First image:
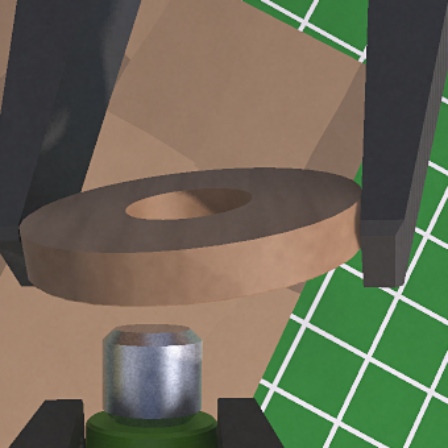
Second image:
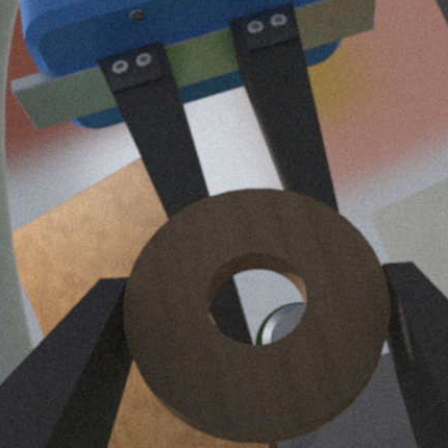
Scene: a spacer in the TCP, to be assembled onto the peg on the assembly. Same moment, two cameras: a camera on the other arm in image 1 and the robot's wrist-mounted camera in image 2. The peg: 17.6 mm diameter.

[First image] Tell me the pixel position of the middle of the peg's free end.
(152, 328)
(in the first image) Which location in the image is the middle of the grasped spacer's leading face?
(194, 248)
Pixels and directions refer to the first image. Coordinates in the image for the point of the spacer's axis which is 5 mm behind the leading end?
(190, 219)
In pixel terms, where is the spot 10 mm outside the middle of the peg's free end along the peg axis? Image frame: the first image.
(152, 271)
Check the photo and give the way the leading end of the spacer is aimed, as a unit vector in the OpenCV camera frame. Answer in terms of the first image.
[0.11, 0.94, 0.32]
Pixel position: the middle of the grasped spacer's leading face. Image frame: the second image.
(257, 312)
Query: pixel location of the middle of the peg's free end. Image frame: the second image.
(299, 340)
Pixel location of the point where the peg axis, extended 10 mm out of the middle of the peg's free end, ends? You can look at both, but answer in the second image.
(298, 335)
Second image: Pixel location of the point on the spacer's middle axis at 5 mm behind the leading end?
(256, 302)
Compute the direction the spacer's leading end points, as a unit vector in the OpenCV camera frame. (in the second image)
[0.02, 0.56, 0.83]
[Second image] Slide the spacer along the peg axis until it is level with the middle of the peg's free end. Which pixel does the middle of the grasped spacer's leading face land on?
(261, 320)
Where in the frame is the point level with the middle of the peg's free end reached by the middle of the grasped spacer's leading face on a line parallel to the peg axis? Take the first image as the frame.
(193, 333)
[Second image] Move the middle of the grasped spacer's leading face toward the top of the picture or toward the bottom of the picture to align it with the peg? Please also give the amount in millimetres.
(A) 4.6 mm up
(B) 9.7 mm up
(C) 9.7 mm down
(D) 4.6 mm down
D
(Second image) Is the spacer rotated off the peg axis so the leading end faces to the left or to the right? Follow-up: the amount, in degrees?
left, 2°
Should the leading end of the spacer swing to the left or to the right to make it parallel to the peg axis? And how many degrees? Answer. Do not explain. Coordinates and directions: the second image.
right, 2°
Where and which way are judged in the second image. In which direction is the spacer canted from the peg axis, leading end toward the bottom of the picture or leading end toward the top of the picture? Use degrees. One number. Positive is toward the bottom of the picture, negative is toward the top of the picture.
16
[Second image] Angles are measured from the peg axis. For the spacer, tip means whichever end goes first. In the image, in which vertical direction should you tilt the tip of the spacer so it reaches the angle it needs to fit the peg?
Up
